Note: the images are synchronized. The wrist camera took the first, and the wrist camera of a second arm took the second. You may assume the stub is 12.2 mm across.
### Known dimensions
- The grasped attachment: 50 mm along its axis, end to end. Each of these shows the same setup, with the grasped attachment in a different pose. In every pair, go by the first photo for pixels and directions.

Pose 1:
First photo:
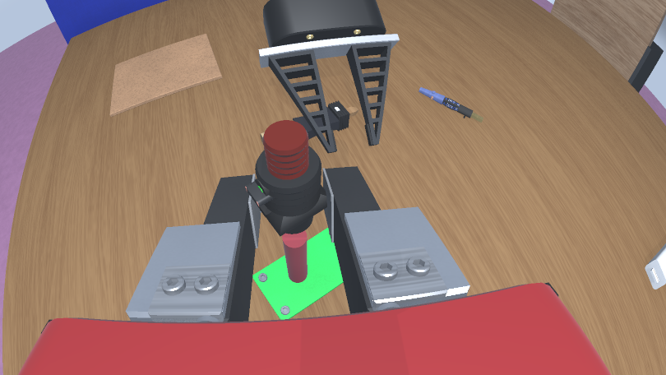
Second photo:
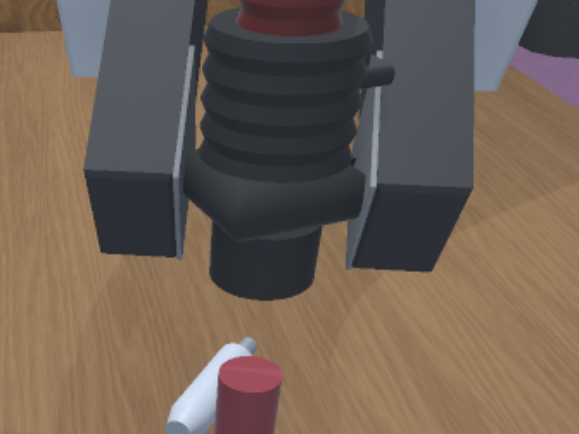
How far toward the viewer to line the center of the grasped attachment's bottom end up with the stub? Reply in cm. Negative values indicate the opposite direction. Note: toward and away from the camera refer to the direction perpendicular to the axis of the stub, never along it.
0.00

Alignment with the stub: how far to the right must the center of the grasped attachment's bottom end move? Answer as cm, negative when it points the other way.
0.00

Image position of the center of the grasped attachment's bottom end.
(292, 216)

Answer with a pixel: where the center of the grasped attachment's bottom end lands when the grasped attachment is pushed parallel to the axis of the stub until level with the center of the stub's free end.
(294, 236)

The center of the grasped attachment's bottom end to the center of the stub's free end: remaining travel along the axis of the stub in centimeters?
1.99 cm

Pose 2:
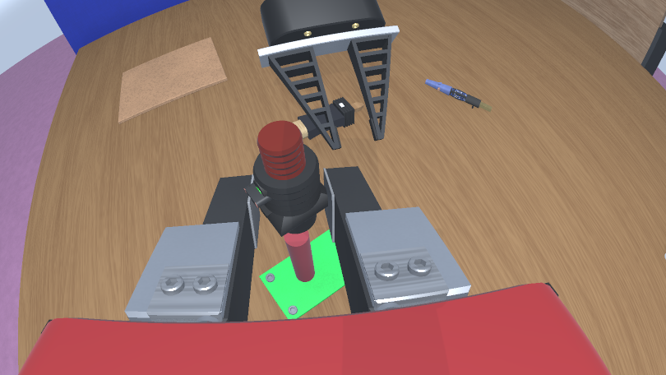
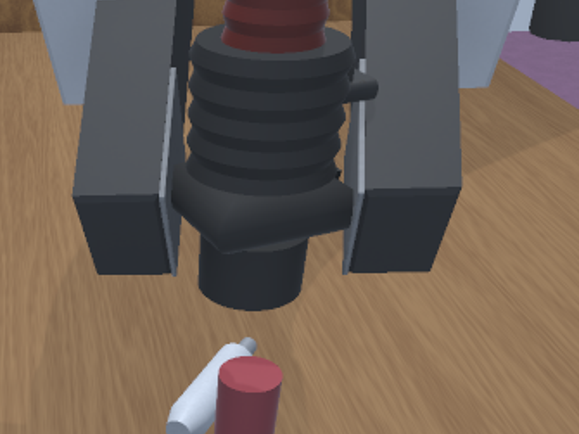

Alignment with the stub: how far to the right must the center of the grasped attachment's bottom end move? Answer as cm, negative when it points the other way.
-0.19

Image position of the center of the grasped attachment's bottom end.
(296, 215)

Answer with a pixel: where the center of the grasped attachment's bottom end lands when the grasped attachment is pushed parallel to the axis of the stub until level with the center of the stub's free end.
(300, 234)

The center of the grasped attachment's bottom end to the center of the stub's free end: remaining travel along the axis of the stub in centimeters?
1.79 cm
